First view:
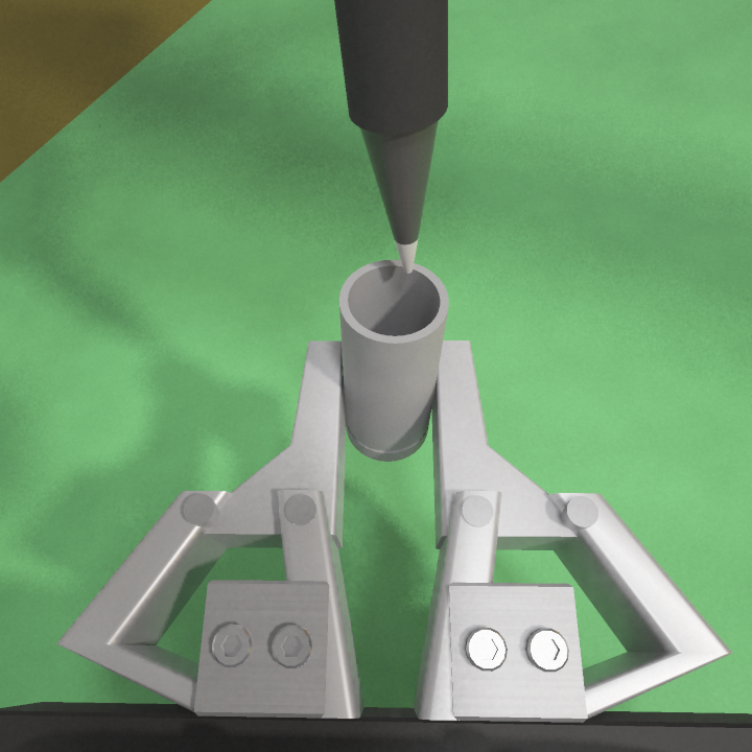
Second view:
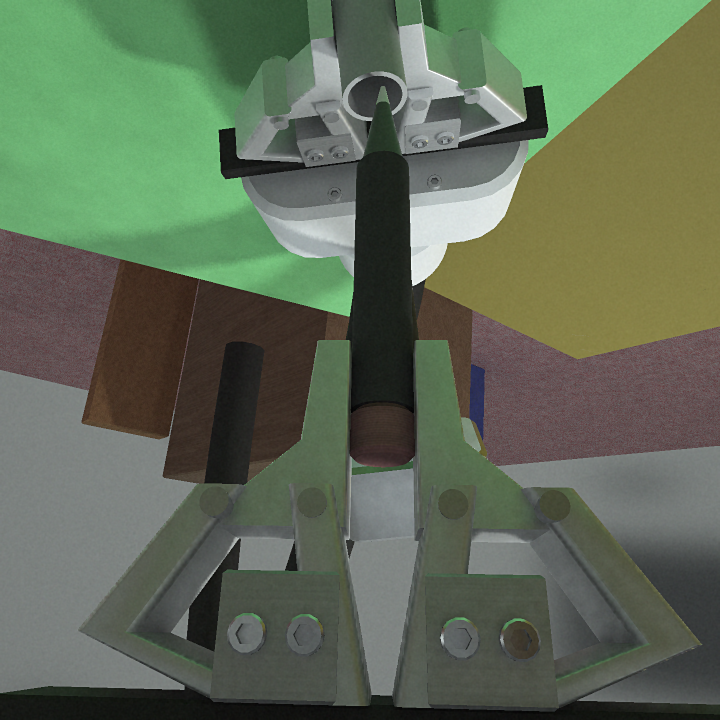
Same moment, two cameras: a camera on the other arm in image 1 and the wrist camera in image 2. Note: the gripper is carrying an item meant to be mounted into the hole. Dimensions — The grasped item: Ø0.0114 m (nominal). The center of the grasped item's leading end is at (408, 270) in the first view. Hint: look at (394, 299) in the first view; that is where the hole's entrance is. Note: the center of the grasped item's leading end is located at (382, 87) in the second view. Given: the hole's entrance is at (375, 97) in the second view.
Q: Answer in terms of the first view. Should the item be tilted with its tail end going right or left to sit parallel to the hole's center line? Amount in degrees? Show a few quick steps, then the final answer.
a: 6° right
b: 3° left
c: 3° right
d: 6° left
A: Leading end at (408, 270)
30 mm back along its center line: (394, 58)
If it were straight, that would be at (424, 70)
The difference has a component of 30.2 px left
At about 9.43 px/mm, that's 30.2 / 9.43 = 3.2 mm
Its tail end leans asin(3.2 / 30) = 6° that way, so its leading end points right
So: a

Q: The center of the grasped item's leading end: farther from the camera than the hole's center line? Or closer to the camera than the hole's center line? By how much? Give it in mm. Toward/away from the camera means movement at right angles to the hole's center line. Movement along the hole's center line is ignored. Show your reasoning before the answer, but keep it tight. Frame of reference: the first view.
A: The first view: leading end at (408, 270), hole at (394, 299)
The second view: leading end at (382, 87), hole at (375, 97)
Let g be the gap along the axis, d the offset away from the first view's camera, and s the offset to the right in the first view
s ≈ 1.8 mm
In the first view it looks 4.2 mm out along the axis: 0.66 g + 0.75 d - 0.01 s = 4.2
In the second view it looks -1.7 mm out along the axis: 0.73 g - 0.68 d + 0.05 s = -1.7
Solving: g = 1.5 mm, d = 4.3 mm
So: 4.3 mm farther

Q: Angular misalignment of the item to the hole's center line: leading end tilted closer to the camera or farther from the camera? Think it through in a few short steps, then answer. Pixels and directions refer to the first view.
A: If it were straight, the item would be seen about 44° from end-on
It's seen about 49° from end-on
Its tail end leans 49 - 44 = 5° farther from the camera, so its leading end points closer to the camera
So: Closer

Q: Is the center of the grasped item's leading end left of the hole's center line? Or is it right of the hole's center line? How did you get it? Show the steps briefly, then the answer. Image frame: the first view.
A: Leading end at (408, 270), hole at (394, 299)
Gap along the axis ≈ 1.5 mm
Pushed straight in, it lands at (407, 278)
Its miss has a component of 12.3 px right
Scale that way ≈ 6.92 px/mm
Offset = 12.3 / 6.92 = 1.8 mm
So: Right
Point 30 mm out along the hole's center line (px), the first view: (404, 107)
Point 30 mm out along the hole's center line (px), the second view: (388, 202)
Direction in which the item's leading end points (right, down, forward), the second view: [0.02, -0.91, 0.41]
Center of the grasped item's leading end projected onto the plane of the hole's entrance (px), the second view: (382, 82)

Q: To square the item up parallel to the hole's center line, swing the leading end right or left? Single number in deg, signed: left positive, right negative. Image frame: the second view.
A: 6

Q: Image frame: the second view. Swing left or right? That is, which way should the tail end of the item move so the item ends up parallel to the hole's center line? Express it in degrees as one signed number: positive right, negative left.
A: 6
